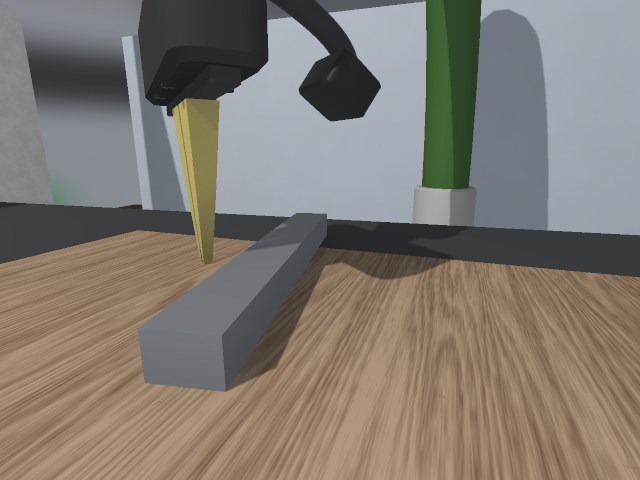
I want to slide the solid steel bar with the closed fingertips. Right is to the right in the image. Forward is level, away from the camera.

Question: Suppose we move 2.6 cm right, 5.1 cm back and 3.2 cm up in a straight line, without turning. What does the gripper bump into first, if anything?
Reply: Nothing
